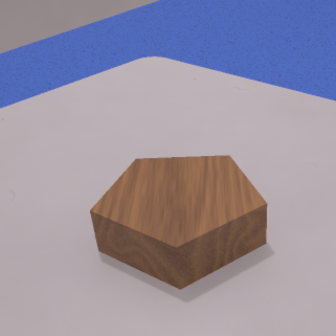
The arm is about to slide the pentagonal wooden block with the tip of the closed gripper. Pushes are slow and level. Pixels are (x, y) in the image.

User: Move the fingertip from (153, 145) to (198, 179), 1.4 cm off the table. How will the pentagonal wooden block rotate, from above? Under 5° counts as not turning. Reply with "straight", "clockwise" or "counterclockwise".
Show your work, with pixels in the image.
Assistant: In the image, it goes mostly right.
The center of mass is at (182, 211). Projected to the push's height, it's at (181, 201).
The push's line passes above the center of mass.
Pushing right, above the center of mass, turns it clockwise.
Answer: clockwise
